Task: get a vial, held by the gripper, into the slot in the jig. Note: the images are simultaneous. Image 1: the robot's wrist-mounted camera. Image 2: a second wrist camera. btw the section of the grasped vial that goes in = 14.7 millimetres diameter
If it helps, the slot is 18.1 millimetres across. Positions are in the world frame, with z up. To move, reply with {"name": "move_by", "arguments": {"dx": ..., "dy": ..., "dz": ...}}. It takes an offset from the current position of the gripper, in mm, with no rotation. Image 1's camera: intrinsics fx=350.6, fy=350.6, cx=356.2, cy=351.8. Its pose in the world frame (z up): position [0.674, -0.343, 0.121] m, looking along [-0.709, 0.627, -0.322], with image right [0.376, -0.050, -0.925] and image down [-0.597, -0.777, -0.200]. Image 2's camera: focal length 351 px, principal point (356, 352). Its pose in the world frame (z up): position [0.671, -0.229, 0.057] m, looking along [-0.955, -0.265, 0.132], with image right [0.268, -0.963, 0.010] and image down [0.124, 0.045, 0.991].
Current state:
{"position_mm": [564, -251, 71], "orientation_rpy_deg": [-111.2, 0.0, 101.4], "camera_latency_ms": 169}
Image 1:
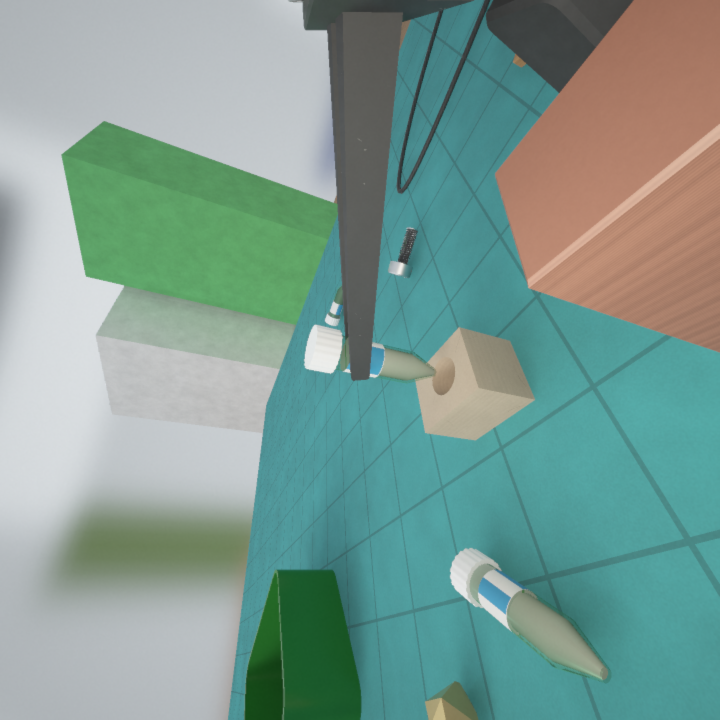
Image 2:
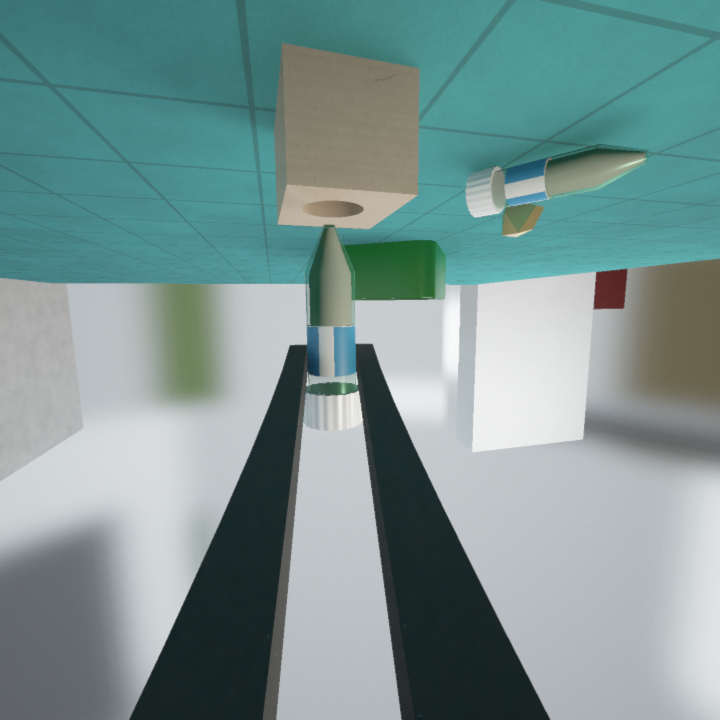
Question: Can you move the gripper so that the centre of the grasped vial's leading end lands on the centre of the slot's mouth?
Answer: {"name": "move_by", "arguments": {"dx": 0, "dy": -1, "dz": -4}}
